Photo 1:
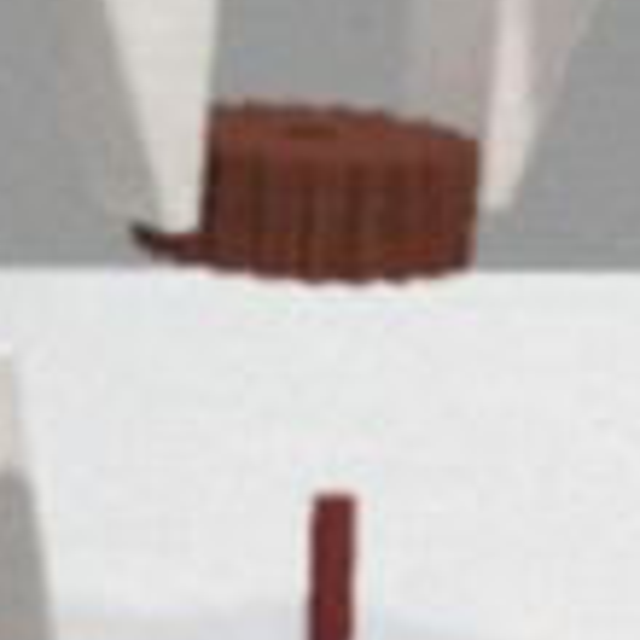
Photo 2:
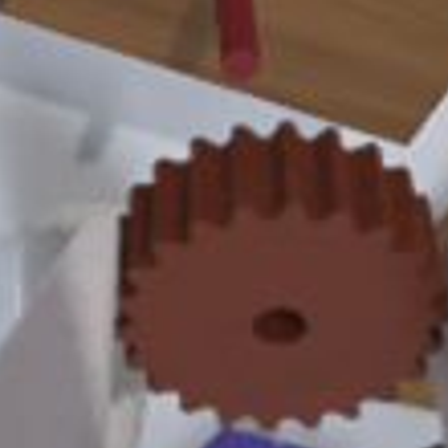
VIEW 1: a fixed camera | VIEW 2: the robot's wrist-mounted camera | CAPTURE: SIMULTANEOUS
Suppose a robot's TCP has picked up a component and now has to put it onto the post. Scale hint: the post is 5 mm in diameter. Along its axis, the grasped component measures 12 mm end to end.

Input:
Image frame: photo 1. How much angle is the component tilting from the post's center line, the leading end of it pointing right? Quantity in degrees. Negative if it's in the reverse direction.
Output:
-2.1
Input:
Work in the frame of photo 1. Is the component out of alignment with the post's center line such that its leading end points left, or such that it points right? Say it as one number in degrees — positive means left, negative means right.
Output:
2.1
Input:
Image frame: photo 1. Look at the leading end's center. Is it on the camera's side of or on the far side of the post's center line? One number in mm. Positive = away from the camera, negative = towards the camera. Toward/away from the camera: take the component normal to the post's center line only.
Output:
2.3
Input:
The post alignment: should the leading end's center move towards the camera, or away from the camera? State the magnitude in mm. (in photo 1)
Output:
towards, 2.3 mm
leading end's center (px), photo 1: (301, 251)
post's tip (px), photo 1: (334, 497)
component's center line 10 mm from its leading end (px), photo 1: (308, 156)
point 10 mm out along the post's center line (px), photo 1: (338, 404)
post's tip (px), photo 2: (241, 65)
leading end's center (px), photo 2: (274, 240)
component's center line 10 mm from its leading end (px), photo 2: (278, 308)
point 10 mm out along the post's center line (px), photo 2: (247, 118)
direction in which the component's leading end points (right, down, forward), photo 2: [0.04, -0.61, 0.79]
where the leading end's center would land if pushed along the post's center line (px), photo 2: (255, 93)
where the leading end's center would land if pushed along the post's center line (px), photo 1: (292, 490)
